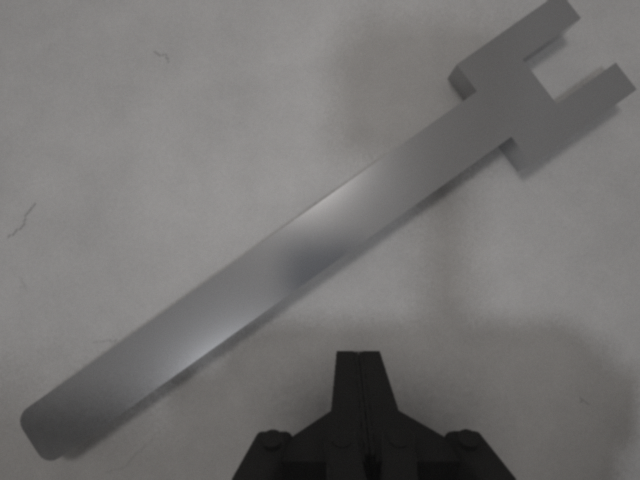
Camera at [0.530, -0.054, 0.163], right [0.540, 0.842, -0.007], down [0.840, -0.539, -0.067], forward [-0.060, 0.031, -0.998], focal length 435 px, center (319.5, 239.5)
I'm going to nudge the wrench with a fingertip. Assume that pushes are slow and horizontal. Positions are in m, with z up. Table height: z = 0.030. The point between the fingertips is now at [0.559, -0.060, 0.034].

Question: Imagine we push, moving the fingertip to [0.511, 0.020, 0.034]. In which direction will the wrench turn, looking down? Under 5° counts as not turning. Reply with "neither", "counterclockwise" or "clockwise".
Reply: counterclockwise

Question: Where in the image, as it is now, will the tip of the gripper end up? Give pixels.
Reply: [493, 83]

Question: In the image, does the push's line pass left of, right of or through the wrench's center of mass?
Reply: Right of it

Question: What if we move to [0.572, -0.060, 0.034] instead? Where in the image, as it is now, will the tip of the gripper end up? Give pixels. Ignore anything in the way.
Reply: [382, 403]

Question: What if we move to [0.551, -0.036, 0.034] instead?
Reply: [412, 296]
